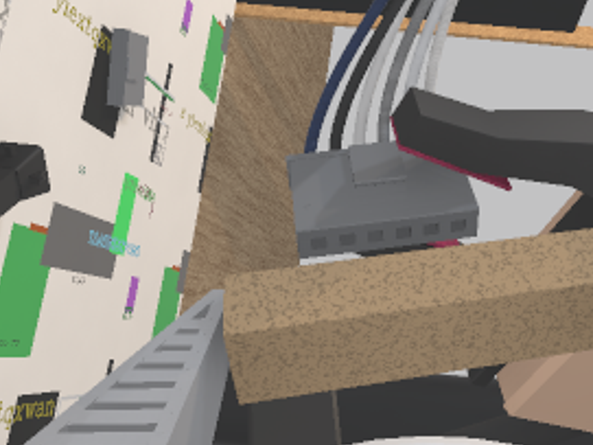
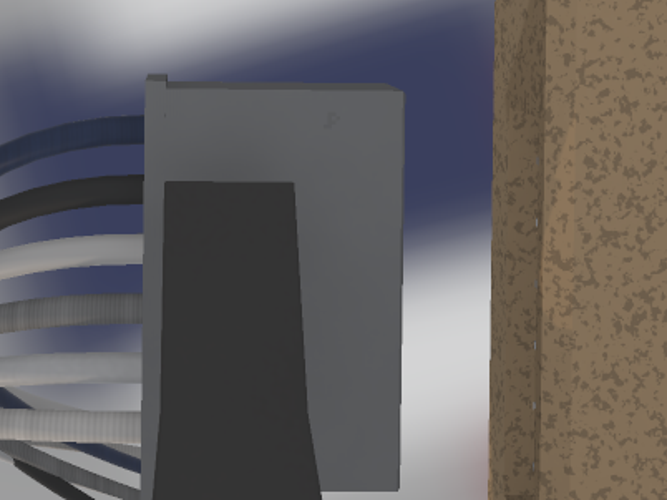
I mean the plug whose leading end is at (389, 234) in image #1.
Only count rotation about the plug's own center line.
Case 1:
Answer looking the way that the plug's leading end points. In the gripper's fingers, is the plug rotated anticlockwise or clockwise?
Clockwise
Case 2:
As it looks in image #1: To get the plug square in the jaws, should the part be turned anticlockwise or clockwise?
Clockwise
